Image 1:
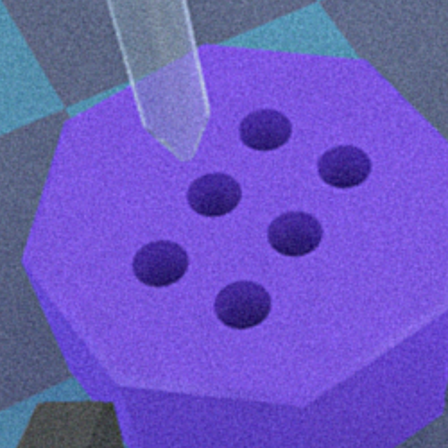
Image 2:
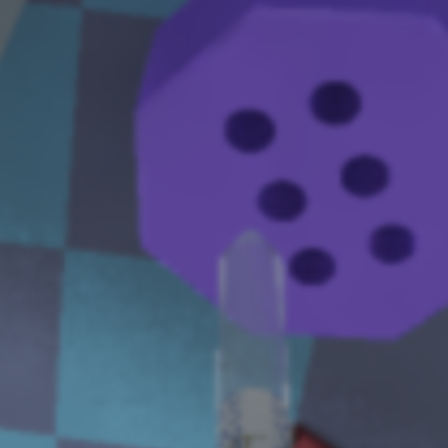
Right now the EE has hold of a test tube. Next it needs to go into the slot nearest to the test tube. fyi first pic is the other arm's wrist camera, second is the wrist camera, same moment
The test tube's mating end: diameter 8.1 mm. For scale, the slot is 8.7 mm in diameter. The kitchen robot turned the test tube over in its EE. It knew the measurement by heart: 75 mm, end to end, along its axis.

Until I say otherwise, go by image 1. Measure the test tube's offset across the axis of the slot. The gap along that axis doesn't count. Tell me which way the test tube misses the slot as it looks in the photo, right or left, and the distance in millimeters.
Left, 3.5 millimeters
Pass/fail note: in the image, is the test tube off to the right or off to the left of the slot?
Off to the left
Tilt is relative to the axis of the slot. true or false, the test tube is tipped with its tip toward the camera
true
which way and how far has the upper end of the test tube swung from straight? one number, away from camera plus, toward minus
+2°
